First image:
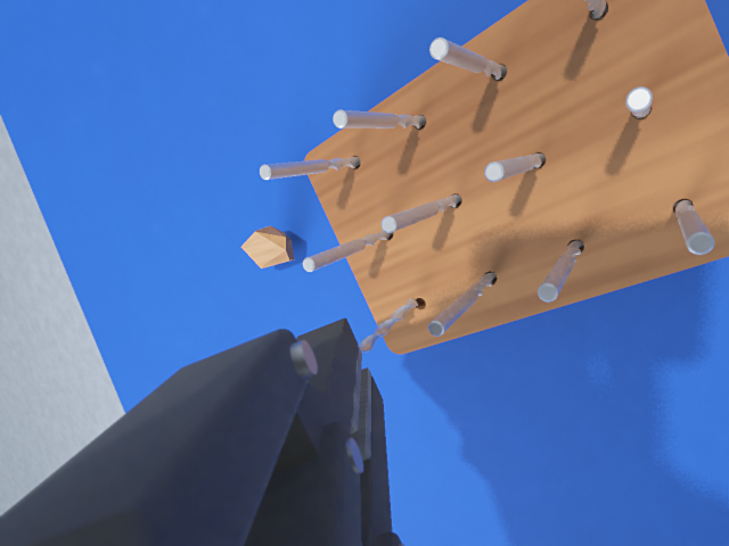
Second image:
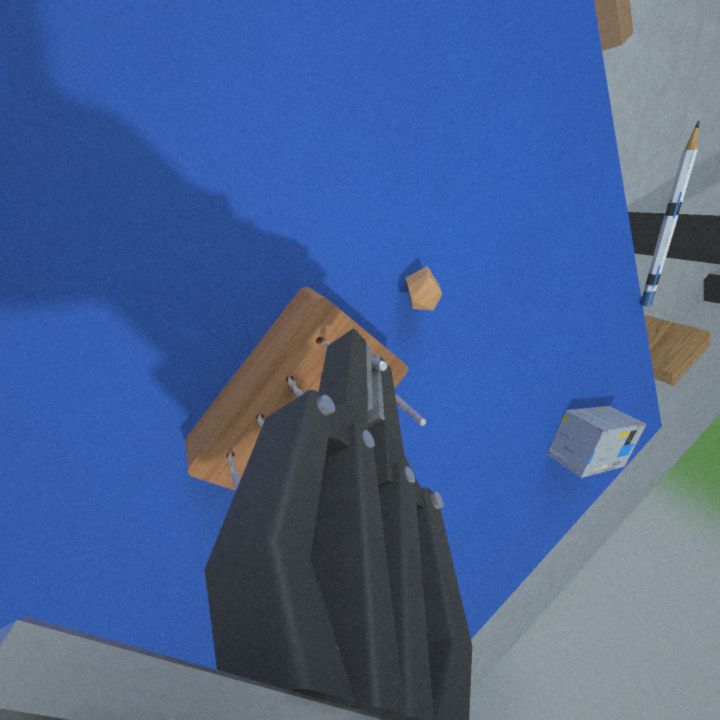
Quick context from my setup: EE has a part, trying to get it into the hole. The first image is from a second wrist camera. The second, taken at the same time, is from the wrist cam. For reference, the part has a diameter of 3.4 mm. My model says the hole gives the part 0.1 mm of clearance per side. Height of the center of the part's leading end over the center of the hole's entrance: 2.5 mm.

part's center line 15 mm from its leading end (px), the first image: (387,326)
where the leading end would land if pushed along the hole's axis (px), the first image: (416,299)
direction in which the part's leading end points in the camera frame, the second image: [-0.46, -0.18, 0.87]
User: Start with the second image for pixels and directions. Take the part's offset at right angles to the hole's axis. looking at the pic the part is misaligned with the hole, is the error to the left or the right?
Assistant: to the right
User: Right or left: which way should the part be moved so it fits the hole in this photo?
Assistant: left
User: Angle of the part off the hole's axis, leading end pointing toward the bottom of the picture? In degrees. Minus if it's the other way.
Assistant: 11.6
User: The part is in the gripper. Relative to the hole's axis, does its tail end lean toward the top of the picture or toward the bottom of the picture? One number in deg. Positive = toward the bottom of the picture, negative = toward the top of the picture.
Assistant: -11.6
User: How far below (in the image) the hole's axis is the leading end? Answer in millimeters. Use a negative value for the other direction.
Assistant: 0.8
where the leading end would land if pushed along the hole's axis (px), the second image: (322,341)
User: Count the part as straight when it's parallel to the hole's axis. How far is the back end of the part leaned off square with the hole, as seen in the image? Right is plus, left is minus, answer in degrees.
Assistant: 1.5°
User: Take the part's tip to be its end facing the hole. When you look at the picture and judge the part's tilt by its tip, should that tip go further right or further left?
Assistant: The tip should go further right.
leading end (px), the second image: (324,343)
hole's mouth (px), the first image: (419,303)
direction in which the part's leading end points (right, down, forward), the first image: [0.56, -0.42, 0.71]
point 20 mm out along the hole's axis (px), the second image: (336,356)
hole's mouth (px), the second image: (319,340)
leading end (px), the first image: (413,301)
